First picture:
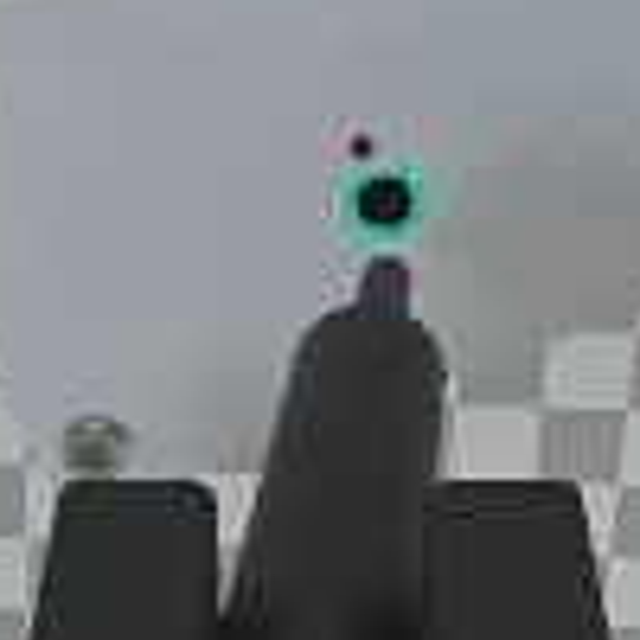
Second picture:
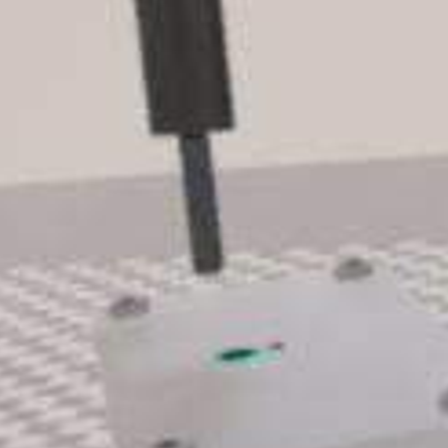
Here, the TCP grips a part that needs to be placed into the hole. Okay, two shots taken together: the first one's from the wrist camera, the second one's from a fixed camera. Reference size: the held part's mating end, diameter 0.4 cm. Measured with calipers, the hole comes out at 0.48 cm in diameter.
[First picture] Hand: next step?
Tilt the part's tail end 6 degrees to the right, pivoting on its tip. Move the part 1.8 mm toward the viewer. Then guide it straight in.
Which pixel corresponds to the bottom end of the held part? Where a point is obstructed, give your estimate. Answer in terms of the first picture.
[387, 276]
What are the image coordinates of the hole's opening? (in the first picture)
[384, 202]
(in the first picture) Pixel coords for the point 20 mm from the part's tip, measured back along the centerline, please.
[366, 387]
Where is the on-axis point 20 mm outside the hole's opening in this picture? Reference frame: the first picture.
[393, 302]
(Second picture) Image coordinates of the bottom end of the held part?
[209, 273]
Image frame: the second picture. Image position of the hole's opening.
[236, 354]
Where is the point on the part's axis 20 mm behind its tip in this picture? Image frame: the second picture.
[191, 116]
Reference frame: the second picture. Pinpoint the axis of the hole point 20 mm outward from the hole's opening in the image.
[211, 204]
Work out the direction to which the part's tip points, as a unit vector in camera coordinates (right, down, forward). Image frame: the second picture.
[0.06, 0.97, 0.25]
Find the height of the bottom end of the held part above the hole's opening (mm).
11.0
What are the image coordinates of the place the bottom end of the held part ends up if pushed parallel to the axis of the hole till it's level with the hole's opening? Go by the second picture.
[223, 355]
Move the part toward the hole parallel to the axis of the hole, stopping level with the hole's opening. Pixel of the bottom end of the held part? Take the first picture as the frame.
[382, 223]
